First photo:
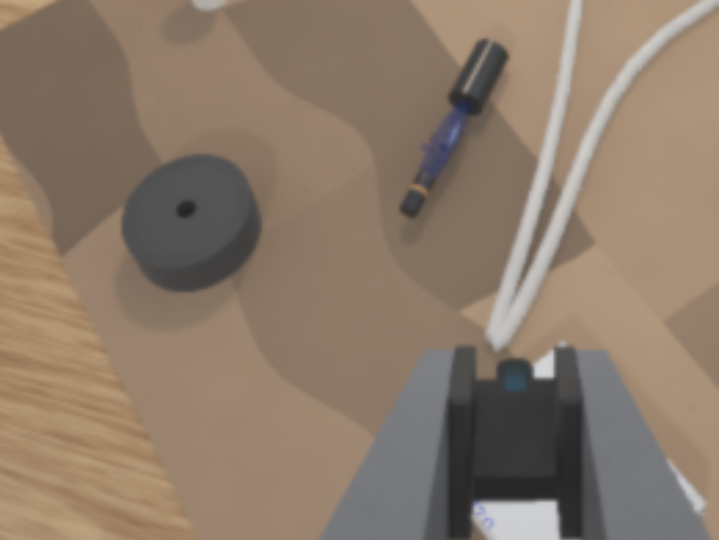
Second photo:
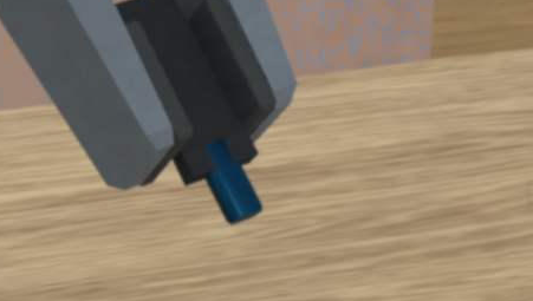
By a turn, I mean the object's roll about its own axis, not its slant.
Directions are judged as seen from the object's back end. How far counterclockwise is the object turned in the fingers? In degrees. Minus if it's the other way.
+1
